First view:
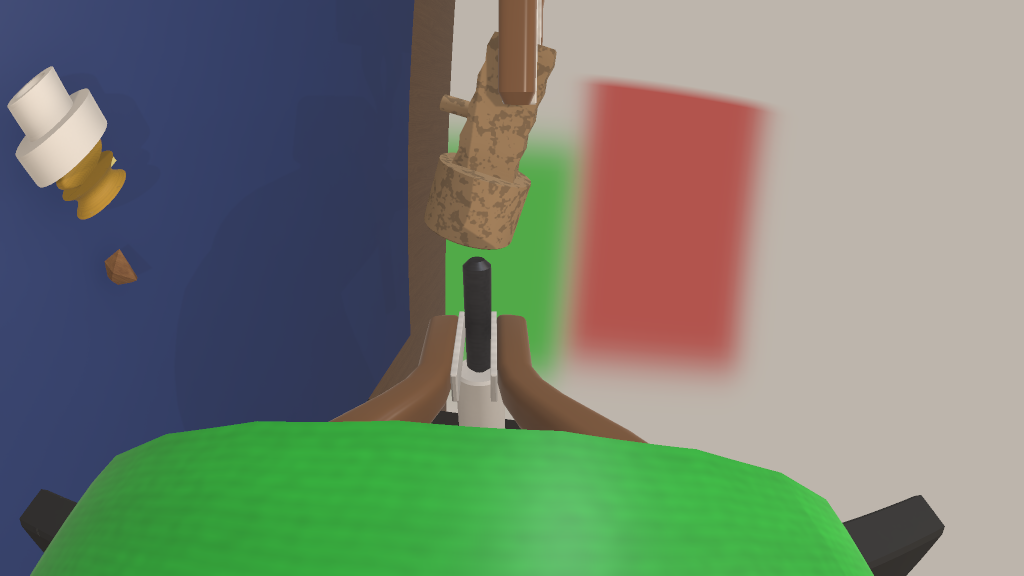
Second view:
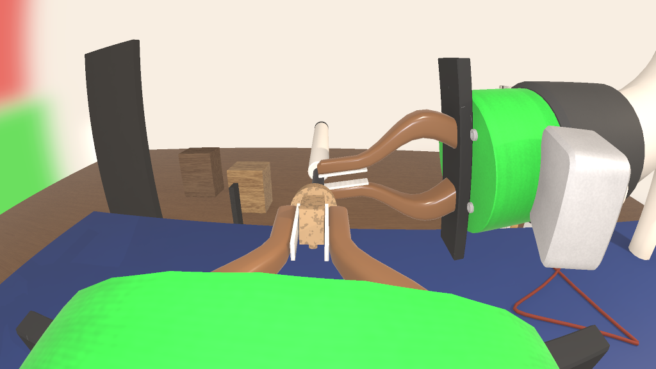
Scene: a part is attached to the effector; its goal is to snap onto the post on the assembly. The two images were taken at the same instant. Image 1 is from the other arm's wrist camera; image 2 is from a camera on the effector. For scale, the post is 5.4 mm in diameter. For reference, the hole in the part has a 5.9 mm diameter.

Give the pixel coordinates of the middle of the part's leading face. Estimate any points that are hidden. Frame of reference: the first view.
(467, 228)
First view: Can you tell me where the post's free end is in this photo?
(476, 259)
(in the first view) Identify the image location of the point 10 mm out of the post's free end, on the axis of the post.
(475, 207)
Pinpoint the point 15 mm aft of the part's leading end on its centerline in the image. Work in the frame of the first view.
(490, 152)
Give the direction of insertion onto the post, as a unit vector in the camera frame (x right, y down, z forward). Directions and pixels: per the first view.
[-0.01, 0.90, 0.43]
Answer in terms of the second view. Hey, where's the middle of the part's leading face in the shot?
(314, 204)
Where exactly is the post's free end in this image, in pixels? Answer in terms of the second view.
(317, 194)
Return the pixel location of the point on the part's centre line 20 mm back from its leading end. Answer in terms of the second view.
(313, 215)
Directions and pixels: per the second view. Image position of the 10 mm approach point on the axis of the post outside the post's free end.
(316, 205)
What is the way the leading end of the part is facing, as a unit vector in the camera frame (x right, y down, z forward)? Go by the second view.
[-0.02, -0.11, 0.99]
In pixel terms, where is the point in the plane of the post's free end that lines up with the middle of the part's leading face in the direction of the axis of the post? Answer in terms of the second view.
(315, 198)
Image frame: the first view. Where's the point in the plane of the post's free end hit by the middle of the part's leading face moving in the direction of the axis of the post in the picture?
(468, 257)
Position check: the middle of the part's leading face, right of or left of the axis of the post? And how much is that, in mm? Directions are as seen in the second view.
0.9 mm left
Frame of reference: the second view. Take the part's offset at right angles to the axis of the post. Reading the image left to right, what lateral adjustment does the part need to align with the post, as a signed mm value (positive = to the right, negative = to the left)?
+0.9 mm
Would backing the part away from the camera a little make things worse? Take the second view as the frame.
Yes
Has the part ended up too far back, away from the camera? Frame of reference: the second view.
Yes
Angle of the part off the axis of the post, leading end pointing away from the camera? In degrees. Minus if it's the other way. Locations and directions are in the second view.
17
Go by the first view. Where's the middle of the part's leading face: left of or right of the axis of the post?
Left
